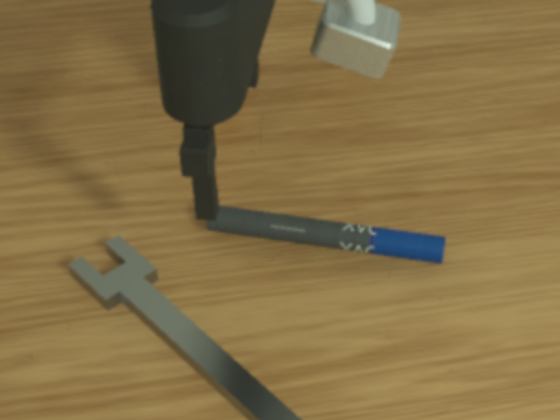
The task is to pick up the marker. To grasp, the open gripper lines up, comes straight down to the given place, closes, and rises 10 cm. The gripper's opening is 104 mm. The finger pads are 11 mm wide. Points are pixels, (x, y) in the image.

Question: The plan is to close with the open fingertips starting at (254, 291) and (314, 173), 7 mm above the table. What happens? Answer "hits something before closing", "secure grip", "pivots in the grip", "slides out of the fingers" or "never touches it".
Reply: secure grip
